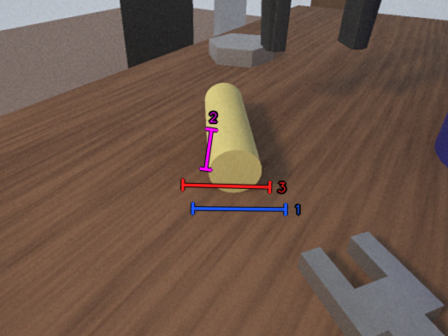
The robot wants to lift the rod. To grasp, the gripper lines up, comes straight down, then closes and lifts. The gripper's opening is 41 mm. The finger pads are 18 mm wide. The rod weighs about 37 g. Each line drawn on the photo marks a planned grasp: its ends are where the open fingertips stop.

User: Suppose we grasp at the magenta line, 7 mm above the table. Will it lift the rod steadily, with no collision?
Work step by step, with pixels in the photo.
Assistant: Open fingertips: (205, 169) and (211, 129)
Way in: a finger hits the rod at (227, 102).
Answer: No
